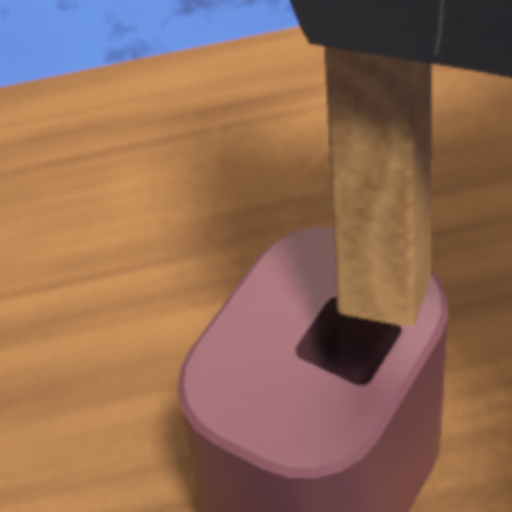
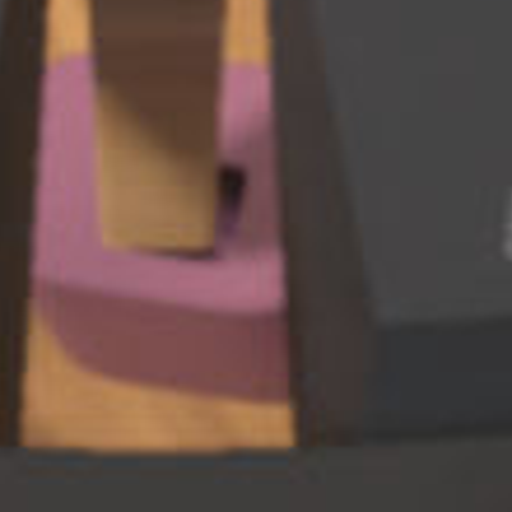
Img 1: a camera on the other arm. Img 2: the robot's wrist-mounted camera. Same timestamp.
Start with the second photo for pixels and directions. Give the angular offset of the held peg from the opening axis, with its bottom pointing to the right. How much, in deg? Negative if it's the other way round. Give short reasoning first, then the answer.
Bottom at (157, 202)
30 mm back along its center line: (157, 49)
If it were straight, that would be at (108, 67)
The difference has a component of 52.4 px to the right
At about 11.59 px/mm, that's 52.4 / 11.59 = 4.5 mm
Its upper end leans asin(4.5 / 30) = 9° that way, so its bottom points to the left
So: -9
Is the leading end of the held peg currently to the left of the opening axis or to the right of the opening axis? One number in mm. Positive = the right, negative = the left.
-2.5
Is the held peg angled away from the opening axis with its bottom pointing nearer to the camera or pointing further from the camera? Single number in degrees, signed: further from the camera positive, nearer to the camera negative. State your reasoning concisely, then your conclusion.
Bottom at (157, 202)
30 mm back along its center line: (157, 49)
If it were straight, that would be at (108, 67)
The difference has a component of 3.9 px further from the camera
At about 9.69 px/mm, that's 3.9 / 9.69 = 0.4 mm
Its upper end leans asin(0.4 / 30) = 1° that way, so its bottom points nearer to the camera
So: -1
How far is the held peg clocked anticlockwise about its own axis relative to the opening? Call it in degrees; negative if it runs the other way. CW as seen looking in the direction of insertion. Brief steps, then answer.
Across its bottom, its midline runs from (102, 202) to (212, 202)
Matched to the opening, that would run from (104, 191) to (211, 212)
So it's rolled about 13° anticlockwise
So: 13
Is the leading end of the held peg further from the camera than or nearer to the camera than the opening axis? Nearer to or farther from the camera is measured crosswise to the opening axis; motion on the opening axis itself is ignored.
Nearer
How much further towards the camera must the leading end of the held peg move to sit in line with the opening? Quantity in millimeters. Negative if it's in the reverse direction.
-5.2
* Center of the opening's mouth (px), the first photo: (348, 340)
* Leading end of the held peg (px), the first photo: (384, 293)
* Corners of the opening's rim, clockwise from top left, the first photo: (332, 293), (405, 326), (365, 389), (290, 354)
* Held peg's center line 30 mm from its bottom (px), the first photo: (380, 124)
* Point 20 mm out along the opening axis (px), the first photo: (346, 257)
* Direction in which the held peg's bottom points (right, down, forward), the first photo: [0.06, 0.81, 0.59]
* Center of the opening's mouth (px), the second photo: (184, 208)
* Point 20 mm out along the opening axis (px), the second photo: (159, 132)
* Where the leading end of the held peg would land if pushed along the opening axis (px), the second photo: (177, 254)
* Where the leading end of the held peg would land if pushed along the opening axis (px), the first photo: (384, 353)
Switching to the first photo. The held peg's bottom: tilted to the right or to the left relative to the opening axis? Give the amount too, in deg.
Right, 1°
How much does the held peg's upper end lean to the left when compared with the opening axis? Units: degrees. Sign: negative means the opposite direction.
1
